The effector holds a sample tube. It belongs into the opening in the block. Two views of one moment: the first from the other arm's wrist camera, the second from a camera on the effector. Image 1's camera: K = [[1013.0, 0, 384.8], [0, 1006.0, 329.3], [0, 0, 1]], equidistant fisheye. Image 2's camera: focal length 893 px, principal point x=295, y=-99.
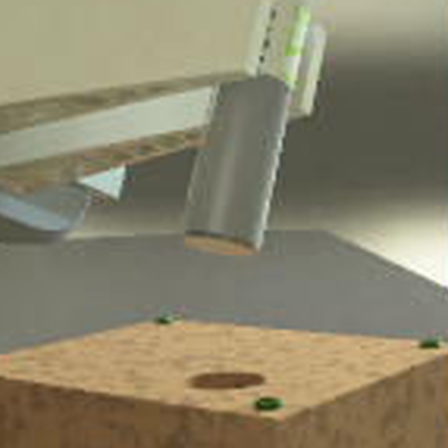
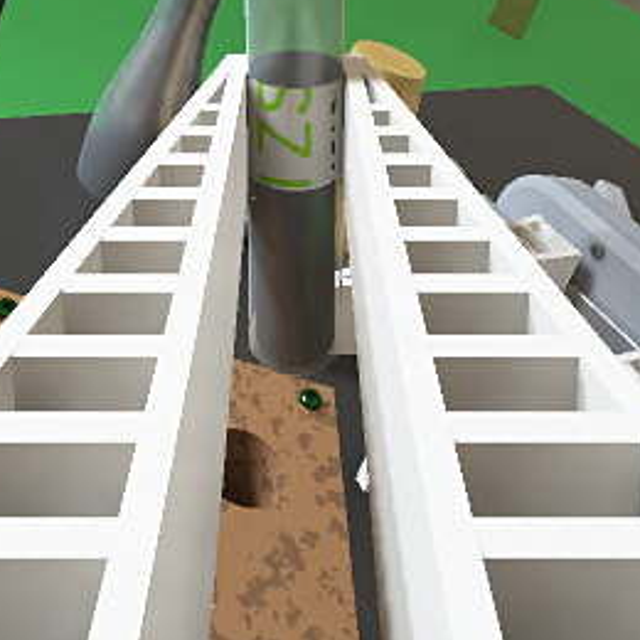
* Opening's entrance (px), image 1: x=224, y=380
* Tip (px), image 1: x=218, y=247
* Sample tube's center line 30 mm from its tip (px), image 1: x=251, y=93
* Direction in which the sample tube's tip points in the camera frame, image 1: [-0.17, 0.98, -0.14]
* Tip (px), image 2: x=295, y=346
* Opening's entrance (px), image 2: x=242, y=466
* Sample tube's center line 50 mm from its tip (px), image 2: x=295, y=53
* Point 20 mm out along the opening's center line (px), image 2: x=284, y=368
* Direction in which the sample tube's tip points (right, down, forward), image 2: [0.00, 0.98, 0.21]
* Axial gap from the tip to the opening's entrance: 24.6 mm
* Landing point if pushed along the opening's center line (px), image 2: x=243, y=467
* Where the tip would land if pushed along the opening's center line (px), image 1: x=223, y=380
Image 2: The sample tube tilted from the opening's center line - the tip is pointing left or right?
Right
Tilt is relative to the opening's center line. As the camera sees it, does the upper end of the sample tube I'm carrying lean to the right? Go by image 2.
No
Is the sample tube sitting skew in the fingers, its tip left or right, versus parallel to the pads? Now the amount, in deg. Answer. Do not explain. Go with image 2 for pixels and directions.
0°
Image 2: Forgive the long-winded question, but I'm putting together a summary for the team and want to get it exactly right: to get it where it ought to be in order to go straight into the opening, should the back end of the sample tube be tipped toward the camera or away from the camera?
Away
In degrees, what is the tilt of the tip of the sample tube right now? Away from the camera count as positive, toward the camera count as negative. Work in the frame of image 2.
+6°
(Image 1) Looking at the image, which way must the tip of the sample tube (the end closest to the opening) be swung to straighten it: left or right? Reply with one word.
right
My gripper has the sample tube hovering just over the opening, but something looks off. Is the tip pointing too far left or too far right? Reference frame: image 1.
Too far left.
